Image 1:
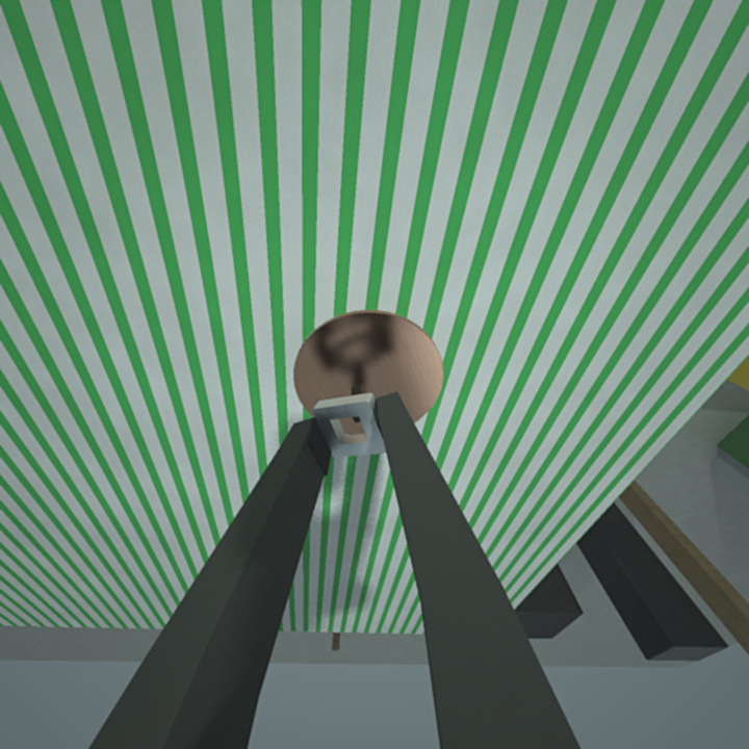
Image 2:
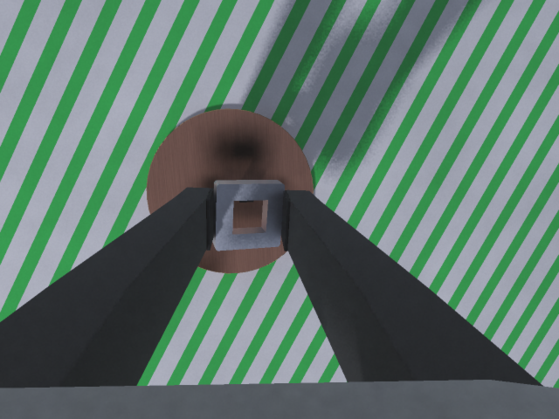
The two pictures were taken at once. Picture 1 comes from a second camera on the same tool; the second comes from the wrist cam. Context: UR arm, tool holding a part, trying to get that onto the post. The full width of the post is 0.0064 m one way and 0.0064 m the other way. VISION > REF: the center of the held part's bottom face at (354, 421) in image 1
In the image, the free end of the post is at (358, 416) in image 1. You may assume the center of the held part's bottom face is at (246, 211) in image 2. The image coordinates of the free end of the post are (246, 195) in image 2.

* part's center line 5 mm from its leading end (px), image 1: (350, 428)
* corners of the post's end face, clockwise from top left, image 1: (350, 414), (361, 410), (366, 419), (355, 423)
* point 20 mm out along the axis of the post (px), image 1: (358, 446)
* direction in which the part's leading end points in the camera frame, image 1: [0.25, -0.46, 0.85]
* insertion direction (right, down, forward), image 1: [-0.02, -0.54, 0.84]
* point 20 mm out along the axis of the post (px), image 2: (246, 200)
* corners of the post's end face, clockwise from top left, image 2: (238, 188), (252, 187), (253, 201), (239, 202)
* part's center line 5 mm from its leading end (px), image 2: (249, 215)
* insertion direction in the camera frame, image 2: [-0.11, -0.15, 0.98]
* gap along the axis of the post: 10 mm
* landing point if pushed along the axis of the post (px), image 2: (245, 208)
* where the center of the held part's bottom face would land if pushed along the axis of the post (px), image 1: (354, 408)
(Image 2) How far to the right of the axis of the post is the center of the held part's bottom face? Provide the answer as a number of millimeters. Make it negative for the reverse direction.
0
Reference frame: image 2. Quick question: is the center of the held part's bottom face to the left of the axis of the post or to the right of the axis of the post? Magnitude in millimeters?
0 mm
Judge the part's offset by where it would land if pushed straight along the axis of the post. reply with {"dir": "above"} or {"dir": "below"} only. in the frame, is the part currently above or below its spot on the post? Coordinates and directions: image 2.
{"dir": "below"}
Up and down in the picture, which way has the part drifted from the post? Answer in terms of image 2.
Down
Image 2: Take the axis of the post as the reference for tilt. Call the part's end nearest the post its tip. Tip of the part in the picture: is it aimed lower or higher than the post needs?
higher
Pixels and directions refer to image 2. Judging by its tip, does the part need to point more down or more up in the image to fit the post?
down
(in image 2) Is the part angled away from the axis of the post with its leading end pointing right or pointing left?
left
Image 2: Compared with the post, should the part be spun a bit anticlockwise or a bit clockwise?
anticlockwise
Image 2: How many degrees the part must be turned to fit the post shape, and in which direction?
5° counterclockwise
